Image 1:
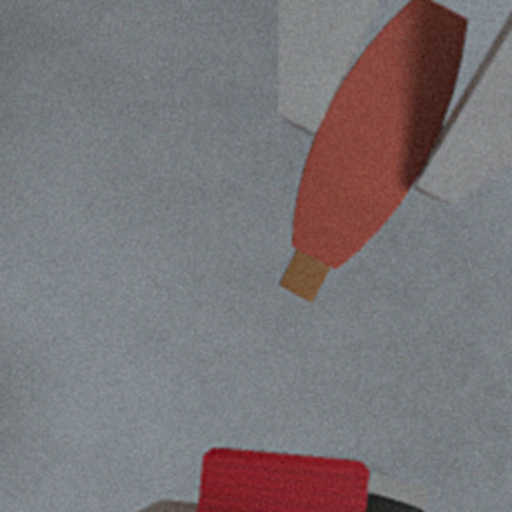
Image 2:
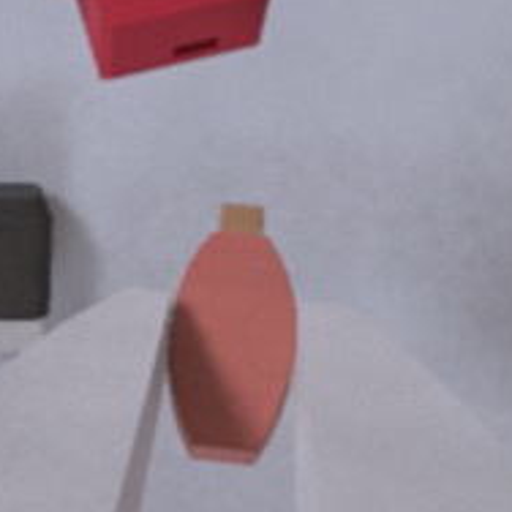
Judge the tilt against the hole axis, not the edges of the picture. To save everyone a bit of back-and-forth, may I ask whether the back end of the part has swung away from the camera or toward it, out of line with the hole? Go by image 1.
Toward
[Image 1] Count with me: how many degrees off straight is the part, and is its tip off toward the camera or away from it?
26.5 degrees, away from the camera.
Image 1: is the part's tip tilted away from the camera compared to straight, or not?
yes
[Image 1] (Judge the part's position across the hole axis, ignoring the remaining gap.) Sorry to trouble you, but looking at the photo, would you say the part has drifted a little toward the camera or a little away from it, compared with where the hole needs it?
away
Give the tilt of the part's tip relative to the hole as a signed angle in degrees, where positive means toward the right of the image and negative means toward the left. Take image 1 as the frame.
-21.0°
